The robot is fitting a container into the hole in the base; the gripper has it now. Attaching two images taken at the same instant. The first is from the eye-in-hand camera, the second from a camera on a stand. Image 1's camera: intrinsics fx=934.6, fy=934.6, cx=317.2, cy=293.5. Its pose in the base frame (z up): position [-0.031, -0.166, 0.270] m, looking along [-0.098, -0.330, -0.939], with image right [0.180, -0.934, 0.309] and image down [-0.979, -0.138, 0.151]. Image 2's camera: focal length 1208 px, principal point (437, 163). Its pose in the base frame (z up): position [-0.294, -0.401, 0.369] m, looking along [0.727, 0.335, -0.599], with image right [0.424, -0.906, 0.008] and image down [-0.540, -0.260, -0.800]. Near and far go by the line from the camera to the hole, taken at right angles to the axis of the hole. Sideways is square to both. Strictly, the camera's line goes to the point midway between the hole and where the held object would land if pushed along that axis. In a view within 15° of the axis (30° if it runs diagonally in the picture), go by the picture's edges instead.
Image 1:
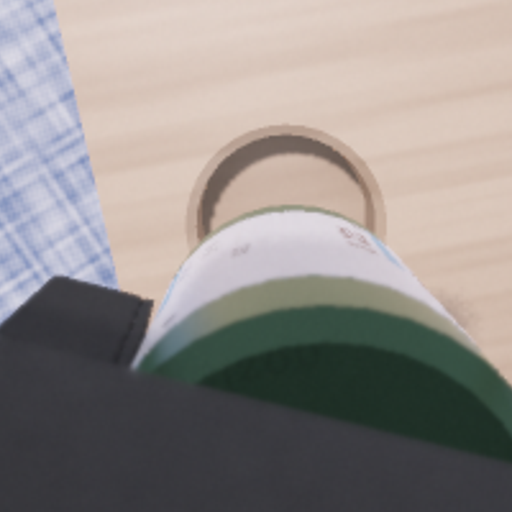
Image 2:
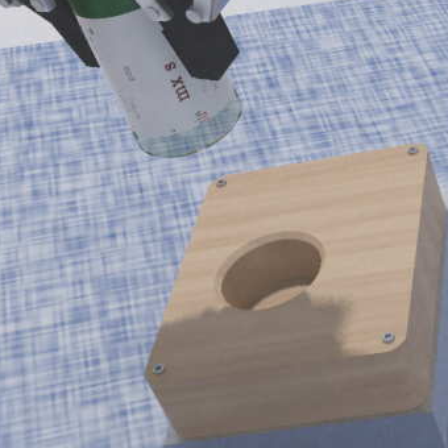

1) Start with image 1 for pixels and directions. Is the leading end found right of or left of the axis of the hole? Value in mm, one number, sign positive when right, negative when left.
-1
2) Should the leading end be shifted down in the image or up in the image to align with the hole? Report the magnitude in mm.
Up, 5 mm
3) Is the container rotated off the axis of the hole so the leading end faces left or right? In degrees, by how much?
0°
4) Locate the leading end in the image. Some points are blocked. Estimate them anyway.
(291, 330)
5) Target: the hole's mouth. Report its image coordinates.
(286, 226)
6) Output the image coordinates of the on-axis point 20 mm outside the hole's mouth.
(290, 241)
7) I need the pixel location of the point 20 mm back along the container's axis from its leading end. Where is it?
(297, 373)
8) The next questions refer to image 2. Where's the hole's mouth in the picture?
(269, 269)
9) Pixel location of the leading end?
(192, 128)
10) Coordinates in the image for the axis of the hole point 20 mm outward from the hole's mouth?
(249, 225)
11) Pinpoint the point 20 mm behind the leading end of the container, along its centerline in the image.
(168, 74)
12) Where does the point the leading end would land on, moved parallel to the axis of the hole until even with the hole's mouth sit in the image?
(260, 279)
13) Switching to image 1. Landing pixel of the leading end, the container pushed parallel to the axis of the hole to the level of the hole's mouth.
(279, 252)
